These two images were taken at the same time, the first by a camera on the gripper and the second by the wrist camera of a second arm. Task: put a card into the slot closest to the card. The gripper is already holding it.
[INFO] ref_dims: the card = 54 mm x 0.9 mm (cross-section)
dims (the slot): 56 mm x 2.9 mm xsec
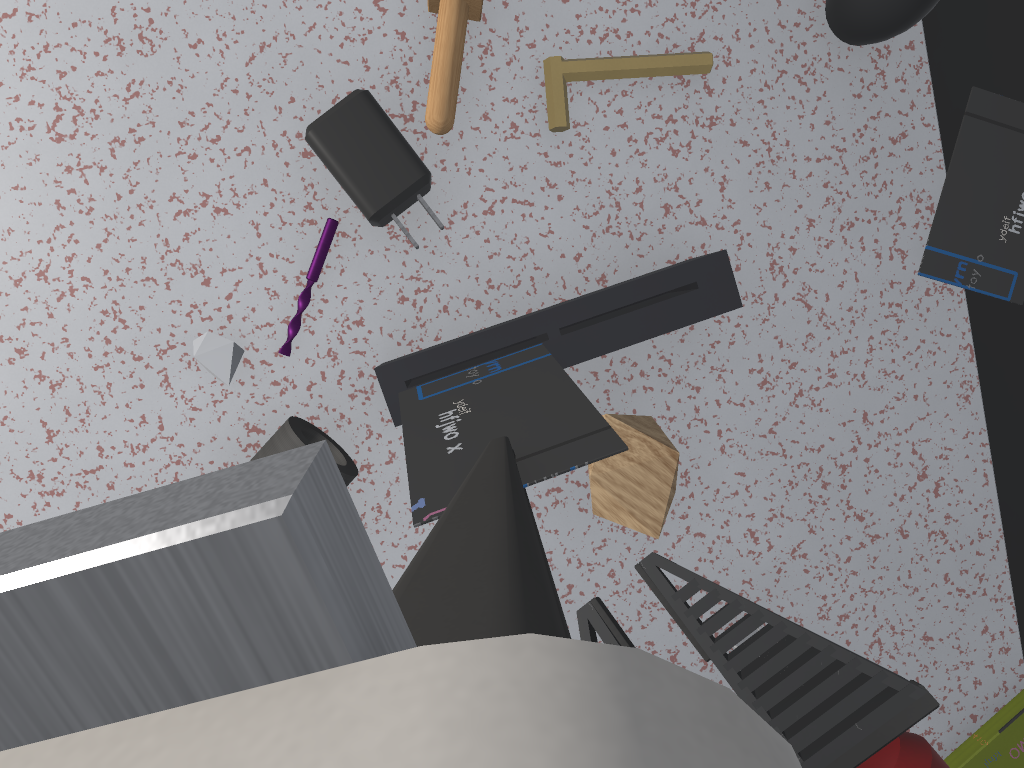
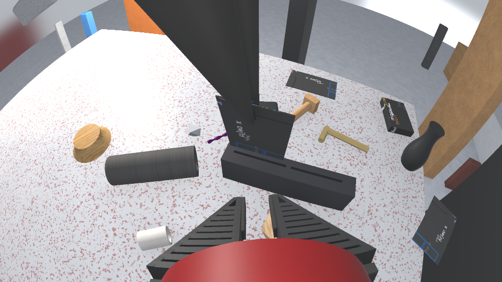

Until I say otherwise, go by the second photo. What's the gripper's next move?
Swing the card's tail end 3° right and 16° to the far side, pivoting on its tip. Move the card 3.7 mm right. Then guide it straight in.
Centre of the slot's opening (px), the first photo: (477, 360)
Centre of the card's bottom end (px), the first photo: (471, 368)
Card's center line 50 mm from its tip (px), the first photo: (495, 425)
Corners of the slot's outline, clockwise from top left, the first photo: (404, 381), (546, 332), (549, 339), (407, 388)
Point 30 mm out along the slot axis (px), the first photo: (482, 365)
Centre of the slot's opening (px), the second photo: (259, 158)
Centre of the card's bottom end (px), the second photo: (256, 152)
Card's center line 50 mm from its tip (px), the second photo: (255, 129)
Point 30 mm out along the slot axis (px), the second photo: (261, 139)
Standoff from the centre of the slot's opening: 10.7 mm
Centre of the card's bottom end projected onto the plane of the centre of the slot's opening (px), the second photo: (255, 158)
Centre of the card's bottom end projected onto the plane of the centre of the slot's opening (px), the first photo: (469, 366)

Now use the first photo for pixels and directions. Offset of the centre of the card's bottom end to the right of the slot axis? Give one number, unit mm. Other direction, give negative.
-2.9
